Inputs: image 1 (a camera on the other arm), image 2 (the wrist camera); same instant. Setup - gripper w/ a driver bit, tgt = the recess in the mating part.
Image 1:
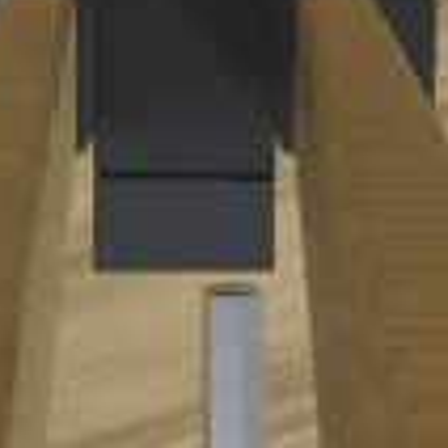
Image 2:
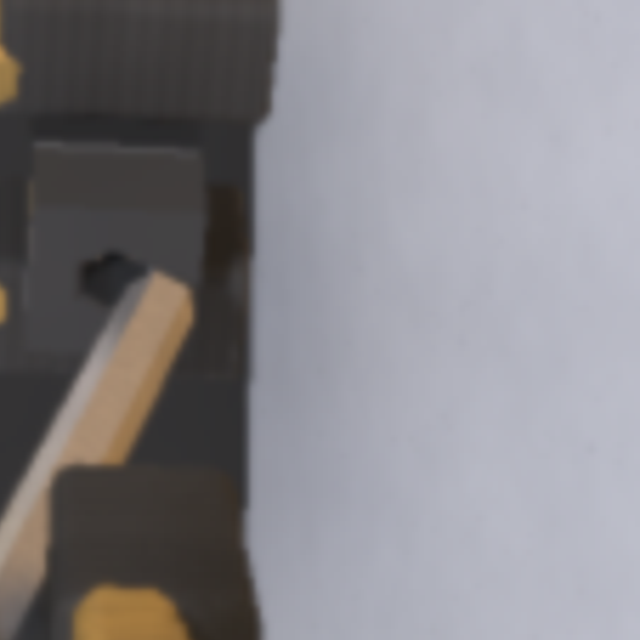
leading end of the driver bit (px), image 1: [232, 286]
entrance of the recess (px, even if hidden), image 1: [184, 230]
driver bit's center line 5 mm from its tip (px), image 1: [232, 363]
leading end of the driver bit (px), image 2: [162, 299]
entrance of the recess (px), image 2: [114, 283]
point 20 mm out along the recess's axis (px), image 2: [118, 496]
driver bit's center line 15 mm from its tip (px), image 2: [86, 446]
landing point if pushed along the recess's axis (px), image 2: [160, 244]
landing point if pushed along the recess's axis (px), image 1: [232, 210]

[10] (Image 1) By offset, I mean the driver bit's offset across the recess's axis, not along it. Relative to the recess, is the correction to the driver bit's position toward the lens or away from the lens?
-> Toward the lens

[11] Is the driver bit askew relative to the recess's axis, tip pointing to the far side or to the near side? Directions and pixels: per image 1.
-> far side

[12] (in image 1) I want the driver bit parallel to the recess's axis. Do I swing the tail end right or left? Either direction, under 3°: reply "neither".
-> neither

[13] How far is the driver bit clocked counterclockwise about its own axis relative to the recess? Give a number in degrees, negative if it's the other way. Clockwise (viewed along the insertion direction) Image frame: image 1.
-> 13

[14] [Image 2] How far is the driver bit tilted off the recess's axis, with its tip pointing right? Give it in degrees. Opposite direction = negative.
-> 18

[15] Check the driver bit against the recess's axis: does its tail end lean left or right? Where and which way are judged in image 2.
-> left
